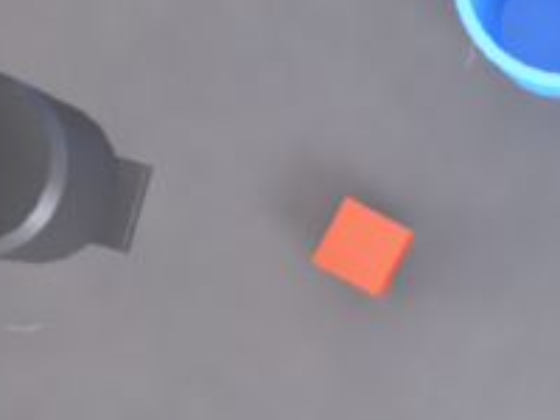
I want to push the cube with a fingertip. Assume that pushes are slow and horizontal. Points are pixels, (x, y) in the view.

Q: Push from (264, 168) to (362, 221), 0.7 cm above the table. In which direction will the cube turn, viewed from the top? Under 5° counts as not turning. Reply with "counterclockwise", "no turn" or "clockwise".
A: clockwise
